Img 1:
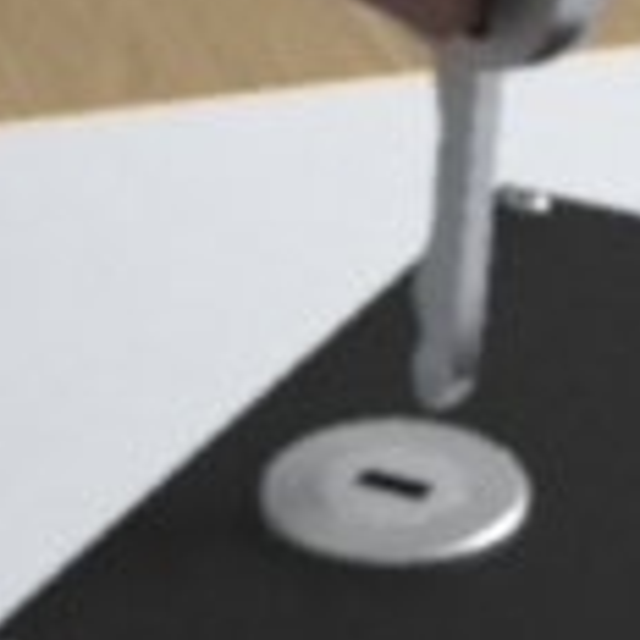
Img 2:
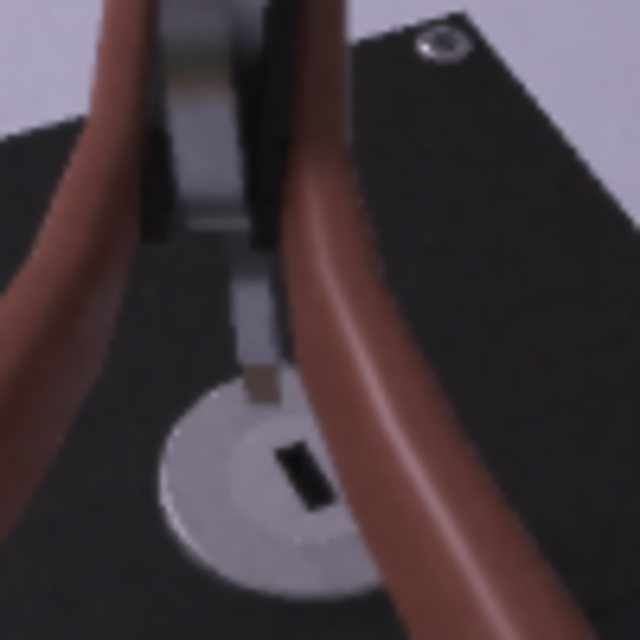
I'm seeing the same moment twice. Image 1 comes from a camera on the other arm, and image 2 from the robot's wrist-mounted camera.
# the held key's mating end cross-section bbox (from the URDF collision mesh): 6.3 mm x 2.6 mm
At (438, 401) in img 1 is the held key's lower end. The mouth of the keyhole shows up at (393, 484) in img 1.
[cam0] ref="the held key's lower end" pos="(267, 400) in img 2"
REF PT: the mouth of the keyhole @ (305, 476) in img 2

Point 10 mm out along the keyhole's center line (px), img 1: (394, 380)
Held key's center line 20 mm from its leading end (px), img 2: (246, 234)
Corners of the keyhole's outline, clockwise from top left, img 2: (270, 451), (303, 439), (341, 501), (308, 513)
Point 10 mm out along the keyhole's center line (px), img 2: (316, 398)
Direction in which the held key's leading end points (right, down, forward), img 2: [0.04, 0.77, 0.64]
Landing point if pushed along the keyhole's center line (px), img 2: (261, 459)
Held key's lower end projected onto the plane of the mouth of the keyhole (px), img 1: (437, 479)
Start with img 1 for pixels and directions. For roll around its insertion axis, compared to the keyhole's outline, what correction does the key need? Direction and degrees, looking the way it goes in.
Counterclockwise 28°
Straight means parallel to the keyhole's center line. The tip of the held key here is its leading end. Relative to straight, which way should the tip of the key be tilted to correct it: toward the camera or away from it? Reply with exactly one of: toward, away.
away
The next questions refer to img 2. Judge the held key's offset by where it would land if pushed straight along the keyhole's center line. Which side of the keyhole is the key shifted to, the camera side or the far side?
The far side, 1.1 mm.
